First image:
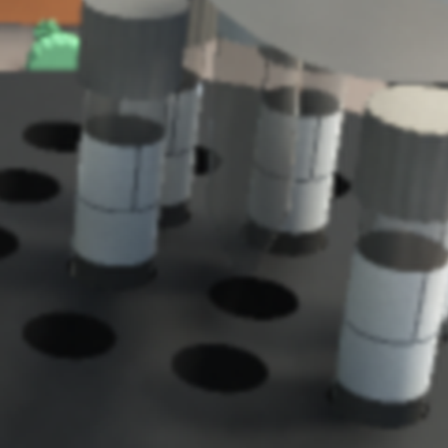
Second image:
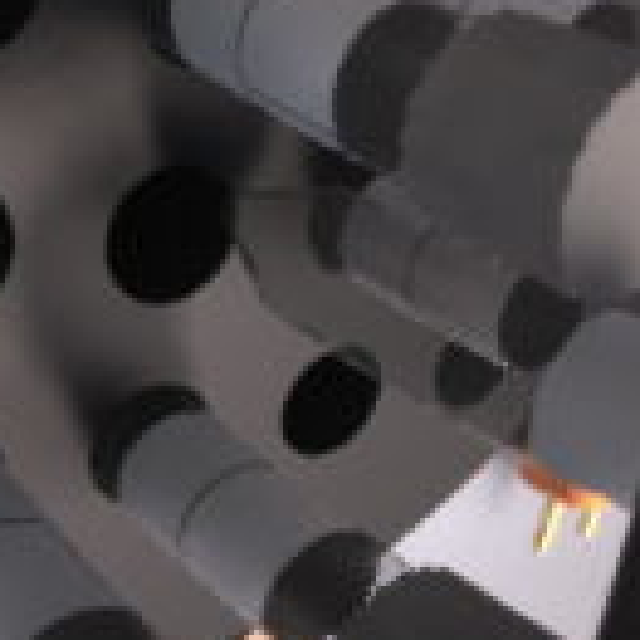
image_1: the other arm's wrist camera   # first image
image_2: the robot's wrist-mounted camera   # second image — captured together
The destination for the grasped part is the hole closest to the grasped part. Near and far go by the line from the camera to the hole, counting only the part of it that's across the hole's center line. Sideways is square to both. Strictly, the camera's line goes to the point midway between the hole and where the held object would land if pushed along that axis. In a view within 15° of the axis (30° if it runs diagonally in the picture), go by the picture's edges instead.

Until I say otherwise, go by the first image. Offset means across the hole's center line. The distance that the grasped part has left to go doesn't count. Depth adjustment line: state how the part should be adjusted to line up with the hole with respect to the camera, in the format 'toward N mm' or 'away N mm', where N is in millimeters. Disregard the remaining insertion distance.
toward 7 mm
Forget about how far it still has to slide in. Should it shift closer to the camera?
Yes
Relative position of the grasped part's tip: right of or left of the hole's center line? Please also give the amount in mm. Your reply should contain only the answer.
left, 2 mm
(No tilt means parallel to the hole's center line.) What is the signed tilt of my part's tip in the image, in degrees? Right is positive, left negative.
3°
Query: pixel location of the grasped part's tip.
(244, 271)
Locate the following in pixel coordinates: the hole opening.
(253, 297)
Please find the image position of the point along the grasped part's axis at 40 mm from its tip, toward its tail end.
(258, 63)
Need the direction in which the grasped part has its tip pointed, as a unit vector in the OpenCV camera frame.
[0.02, 0.88, 0.47]
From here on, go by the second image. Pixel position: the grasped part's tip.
(235, 207)
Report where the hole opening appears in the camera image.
(173, 235)
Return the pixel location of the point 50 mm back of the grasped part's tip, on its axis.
(635, 413)
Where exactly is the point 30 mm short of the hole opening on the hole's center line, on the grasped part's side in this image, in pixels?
(374, 377)
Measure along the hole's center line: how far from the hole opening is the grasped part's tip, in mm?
1 mm
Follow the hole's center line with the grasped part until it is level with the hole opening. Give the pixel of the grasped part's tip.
(227, 202)
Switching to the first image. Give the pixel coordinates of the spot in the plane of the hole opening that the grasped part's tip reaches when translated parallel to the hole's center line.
(243, 278)
